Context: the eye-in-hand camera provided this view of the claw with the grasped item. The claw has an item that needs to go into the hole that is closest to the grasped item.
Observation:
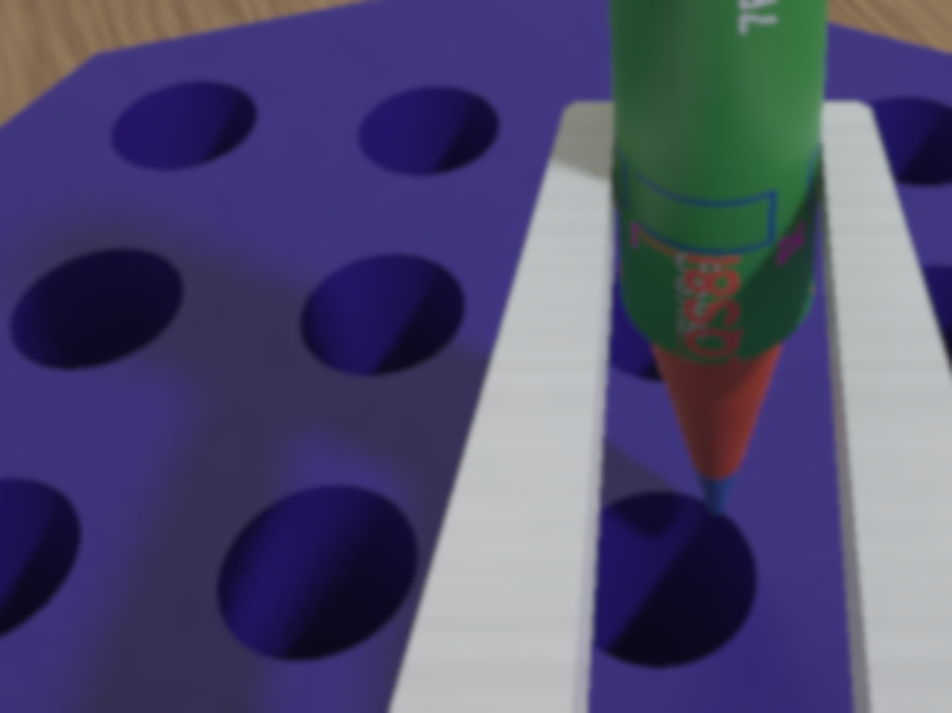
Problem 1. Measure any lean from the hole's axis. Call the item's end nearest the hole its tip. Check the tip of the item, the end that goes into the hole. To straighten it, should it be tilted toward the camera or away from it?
Toward the camera

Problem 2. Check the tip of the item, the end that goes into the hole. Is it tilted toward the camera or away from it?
Away from it

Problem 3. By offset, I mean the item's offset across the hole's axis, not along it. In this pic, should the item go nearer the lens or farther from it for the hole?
Nearer

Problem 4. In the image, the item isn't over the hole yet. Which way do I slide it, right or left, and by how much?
Left, 5.5 mm

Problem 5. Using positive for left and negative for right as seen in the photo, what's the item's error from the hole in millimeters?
-5.5 mm
